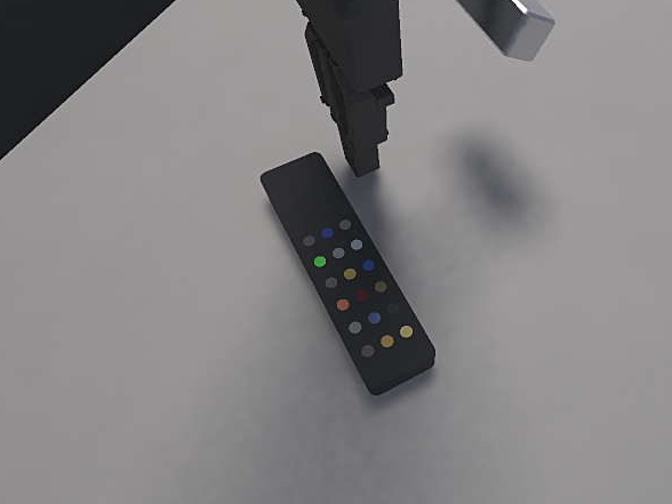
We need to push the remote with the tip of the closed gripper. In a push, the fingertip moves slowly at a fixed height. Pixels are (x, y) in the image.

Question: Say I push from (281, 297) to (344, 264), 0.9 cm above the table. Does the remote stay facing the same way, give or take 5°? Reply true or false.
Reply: true

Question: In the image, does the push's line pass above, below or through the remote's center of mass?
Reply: Through it

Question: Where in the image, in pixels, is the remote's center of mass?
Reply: (343, 265)

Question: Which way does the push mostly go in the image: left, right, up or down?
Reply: right
